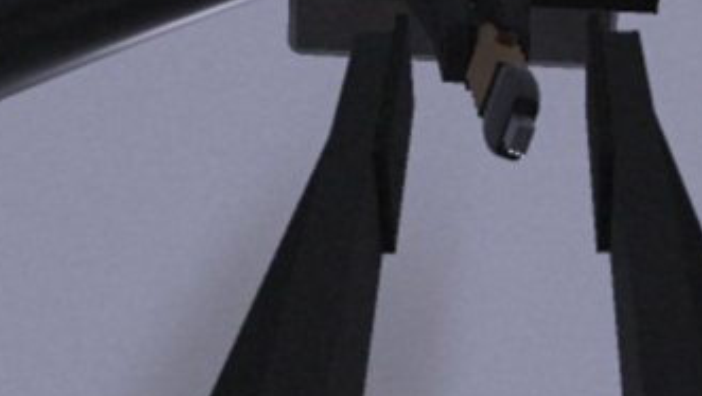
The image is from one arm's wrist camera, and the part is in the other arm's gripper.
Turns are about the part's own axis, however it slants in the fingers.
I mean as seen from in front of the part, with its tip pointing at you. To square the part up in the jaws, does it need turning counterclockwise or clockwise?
Counterclockwise
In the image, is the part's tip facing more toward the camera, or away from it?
Toward
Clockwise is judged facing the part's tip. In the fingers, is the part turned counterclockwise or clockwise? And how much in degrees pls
16.1° clockwise
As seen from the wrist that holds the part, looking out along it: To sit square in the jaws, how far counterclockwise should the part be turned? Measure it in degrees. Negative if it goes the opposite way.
-16.1
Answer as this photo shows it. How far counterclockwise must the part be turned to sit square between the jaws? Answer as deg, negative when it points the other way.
16.1
